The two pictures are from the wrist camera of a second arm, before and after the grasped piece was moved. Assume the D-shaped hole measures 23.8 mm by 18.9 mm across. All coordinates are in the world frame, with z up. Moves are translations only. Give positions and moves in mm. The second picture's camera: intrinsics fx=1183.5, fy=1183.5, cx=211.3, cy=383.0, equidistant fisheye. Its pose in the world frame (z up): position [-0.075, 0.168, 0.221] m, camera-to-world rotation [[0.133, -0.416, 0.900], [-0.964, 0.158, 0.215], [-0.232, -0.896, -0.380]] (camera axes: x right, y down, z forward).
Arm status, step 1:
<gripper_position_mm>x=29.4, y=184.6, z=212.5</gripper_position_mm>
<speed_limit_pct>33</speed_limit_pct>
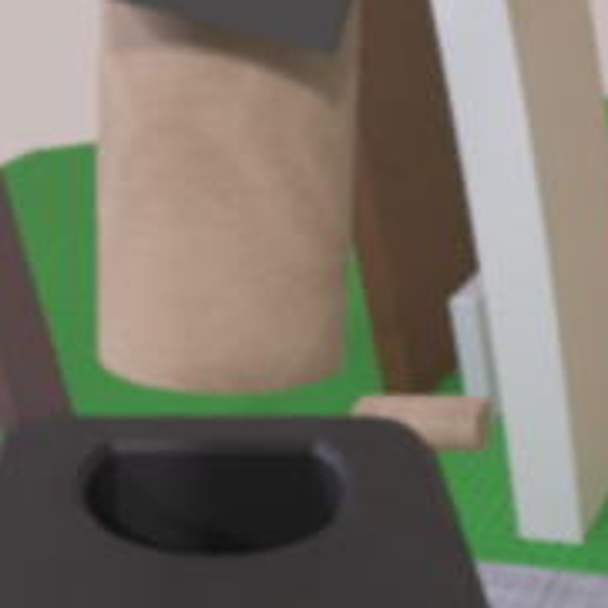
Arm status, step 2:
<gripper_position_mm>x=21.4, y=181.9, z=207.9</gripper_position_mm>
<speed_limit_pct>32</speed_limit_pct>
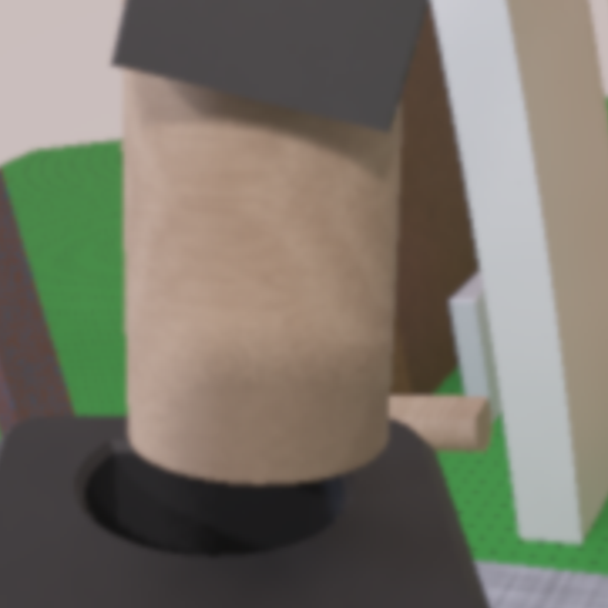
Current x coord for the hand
21.4 mm

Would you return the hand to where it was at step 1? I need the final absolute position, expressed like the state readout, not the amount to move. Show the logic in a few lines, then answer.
Now at x=21.4, y=181.9, z=207.9
Move by x=8.0, y=2.7, z=4.6
x: 21.4 + 8.0 = 29.4
y: 181.9 + 2.7 = 184.6
z: 207.9 + 4.6 = 212.5
So: x=29.4, y=184.6, z=212.5

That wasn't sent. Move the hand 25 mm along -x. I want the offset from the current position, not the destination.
x=-25.0, y=0.0, z=0.0
